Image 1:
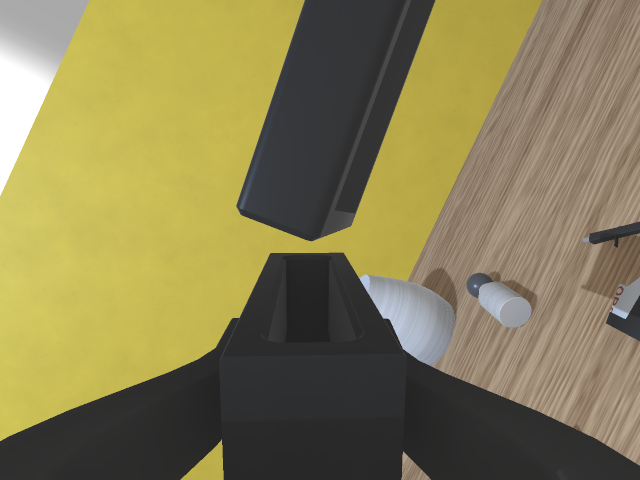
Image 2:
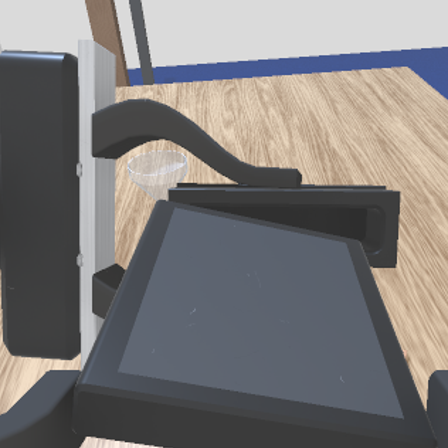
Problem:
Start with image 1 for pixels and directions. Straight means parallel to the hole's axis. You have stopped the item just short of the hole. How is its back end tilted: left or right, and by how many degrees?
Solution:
Right, 20°
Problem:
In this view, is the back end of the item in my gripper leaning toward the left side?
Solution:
No
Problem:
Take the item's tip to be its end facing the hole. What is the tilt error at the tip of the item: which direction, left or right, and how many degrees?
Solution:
Left, 20°
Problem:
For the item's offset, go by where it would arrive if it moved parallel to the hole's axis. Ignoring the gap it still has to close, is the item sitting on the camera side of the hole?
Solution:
Yes
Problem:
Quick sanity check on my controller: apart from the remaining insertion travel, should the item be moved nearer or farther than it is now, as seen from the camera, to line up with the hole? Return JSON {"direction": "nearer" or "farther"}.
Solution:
{"direction": "farther"}
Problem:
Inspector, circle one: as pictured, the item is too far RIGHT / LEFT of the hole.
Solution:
Right
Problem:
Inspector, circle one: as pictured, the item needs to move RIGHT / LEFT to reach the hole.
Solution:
Left
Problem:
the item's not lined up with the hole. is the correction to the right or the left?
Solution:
to the left
